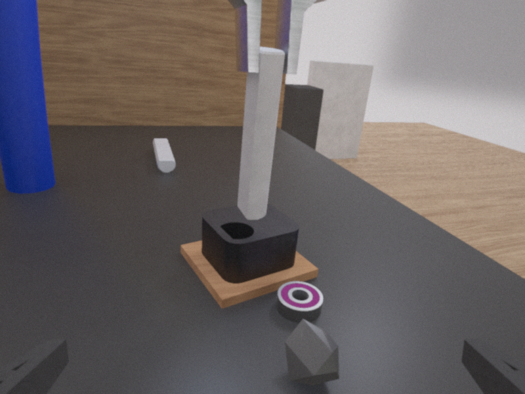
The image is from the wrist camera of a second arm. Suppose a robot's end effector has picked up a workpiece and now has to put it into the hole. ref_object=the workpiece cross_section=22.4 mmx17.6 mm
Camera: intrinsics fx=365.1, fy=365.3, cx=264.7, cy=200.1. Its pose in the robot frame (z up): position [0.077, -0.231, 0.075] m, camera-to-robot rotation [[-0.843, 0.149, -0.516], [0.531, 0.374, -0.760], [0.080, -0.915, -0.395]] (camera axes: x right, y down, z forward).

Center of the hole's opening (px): (236, 230)
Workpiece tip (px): (250, 212)
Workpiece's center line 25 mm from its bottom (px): (253, 180)
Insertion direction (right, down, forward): [-0.08, 0.92, 0.39]
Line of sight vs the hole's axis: 62°
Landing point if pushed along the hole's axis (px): (249, 228)
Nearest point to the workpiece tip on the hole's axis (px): (237, 214)
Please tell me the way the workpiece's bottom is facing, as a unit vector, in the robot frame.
[-0.03, -0.08, -1.00]
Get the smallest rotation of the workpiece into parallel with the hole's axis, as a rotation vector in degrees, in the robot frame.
[5, -2, 0]
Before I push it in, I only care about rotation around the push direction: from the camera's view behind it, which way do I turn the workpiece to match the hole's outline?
Counterclockwise
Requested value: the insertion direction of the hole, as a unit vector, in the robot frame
[0.00, 0.00, -1.00]
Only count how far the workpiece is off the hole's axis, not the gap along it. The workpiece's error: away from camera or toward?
Away from the camera.
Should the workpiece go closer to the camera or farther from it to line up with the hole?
Closer
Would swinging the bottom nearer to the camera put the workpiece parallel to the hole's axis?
Yes
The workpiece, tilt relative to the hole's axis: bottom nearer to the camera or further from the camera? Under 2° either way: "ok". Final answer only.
Further
